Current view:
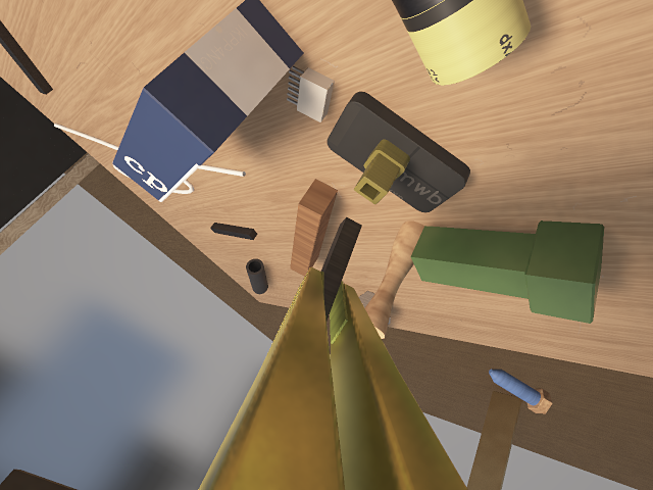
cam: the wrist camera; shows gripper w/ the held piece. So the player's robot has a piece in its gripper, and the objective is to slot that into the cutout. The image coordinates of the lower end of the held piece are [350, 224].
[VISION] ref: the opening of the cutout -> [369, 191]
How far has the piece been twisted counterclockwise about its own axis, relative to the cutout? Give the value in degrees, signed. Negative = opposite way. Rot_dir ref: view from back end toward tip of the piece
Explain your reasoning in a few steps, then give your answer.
Across its tip, its midline runs from [343, 220] to [358, 228]
Matched to the cutout, that would run from [343, 220] to [358, 228]
So it's rolled about 0°
Final answer: 0
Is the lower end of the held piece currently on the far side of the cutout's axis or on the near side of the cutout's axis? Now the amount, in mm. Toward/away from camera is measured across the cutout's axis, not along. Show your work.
Tip at [350, 224], cutout at [369, 191]
Gap along the axis ≈ 21.8 mm
Pushed straight in, it lands at [369, 191]
Its miss has a component of 0.1 px to the far side
Scale that way ≈ 1.24 px/mm
Offset = 0.1 / 1.24 = 0.1 mm
Final answer: 0.1 mm to the far side
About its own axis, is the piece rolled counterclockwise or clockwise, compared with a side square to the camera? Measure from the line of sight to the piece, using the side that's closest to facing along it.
Clockwise
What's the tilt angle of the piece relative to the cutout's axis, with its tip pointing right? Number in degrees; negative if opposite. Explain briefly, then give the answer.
Tip at [350, 224]
30 mm back along its center line: [329, 280]
If it were straight, that would be at [321, 276]
The difference has a component of 9.0 px right
At about 2.33 px/mm, that's 9.0 / 2.33 = 3.9 mm
Its back end leans asin(3.9 / 30) = 7° that way, so its tip points left
Final answer: -7
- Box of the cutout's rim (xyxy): [359, 182, 380, 200]
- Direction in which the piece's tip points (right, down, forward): [0.34, -0.82, 0.45]
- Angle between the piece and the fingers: 46°
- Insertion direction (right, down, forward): [0.46, -0.77, 0.45]
